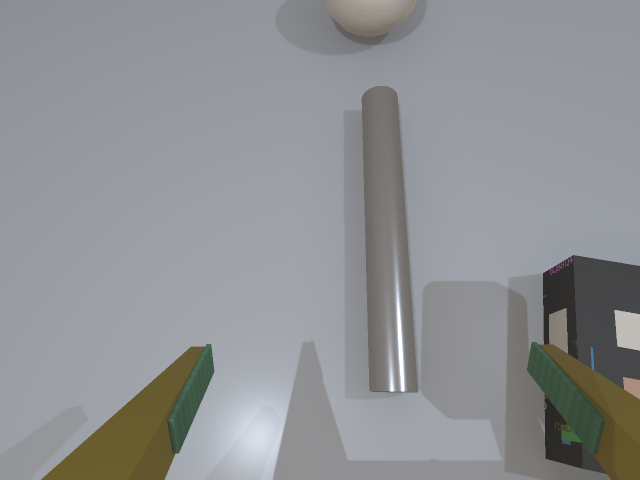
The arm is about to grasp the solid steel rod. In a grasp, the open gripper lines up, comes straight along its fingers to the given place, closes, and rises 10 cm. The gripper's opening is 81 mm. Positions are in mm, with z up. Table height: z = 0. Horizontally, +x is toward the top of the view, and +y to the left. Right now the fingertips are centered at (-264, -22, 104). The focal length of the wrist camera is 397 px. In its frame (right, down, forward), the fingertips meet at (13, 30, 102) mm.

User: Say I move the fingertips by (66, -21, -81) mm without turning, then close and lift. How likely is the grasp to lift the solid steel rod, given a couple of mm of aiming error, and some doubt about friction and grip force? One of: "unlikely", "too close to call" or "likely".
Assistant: unlikely

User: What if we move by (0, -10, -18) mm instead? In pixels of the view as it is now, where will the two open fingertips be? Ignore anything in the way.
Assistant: (261, 363) and (534, 362)

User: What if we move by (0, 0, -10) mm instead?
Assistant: (222, 361) and (512, 359)
